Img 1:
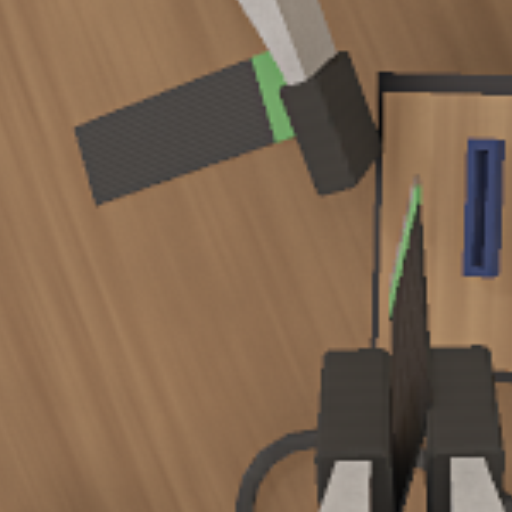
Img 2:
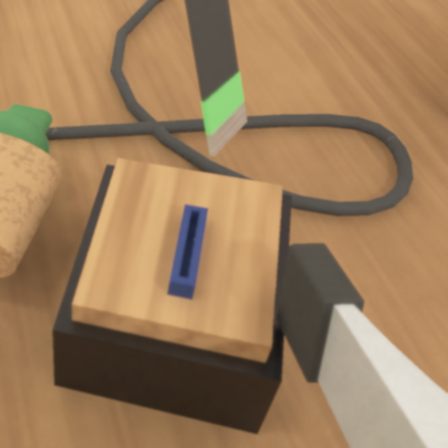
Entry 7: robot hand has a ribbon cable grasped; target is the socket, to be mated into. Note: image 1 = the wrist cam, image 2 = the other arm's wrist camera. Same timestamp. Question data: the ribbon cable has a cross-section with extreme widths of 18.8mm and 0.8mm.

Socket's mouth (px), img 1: [479, 208]
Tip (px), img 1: [404, 231]
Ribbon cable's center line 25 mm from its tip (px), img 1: [407, 317]
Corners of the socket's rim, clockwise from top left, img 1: [476, 149], [486, 150], [482, 267], [472, 266]
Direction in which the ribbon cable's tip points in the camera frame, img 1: [0.01, -0.50, 0.87]
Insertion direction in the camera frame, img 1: [0.35, -0.16, 0.92]
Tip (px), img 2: [229, 138]
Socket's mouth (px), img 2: [190, 241]
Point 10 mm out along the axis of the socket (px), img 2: [196, 210]
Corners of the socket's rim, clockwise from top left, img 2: [191, 209], [199, 210], [188, 277], [179, 275]
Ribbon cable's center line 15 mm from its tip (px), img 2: [217, 58]
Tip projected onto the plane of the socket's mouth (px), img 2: [206, 240]
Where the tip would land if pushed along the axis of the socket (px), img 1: [460, 214]
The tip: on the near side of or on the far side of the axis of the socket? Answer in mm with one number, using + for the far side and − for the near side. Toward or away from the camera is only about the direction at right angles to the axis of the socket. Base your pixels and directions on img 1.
4
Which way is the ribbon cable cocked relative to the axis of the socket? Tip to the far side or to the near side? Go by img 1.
Far side
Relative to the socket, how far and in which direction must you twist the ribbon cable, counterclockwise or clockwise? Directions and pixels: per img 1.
Twist it 13.4° counterclockwise.
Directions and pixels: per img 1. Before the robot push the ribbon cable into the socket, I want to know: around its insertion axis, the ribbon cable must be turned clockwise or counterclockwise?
Counterclockwise
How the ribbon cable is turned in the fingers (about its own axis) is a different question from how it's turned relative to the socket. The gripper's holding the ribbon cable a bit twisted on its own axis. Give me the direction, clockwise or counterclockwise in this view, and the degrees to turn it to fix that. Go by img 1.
Counterclockwise, 13.4°
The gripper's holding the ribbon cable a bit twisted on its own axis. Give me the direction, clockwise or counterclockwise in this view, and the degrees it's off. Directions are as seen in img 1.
Clockwise, 13.4°
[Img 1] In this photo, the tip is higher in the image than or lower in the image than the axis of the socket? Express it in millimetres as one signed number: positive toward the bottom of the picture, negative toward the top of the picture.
0
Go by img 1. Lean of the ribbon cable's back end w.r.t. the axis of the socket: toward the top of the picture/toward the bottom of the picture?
Down
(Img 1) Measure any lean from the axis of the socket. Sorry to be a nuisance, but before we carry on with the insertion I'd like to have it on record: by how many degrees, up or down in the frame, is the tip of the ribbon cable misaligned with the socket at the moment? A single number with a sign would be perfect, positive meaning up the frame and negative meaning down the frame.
+25.4°
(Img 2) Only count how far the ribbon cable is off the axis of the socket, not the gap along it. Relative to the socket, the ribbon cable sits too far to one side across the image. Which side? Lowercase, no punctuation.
right
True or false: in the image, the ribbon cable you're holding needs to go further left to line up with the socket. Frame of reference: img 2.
True
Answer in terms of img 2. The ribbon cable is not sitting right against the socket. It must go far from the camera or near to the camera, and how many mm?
Near to the camera, by 1 mm.
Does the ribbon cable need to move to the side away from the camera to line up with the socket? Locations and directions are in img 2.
No
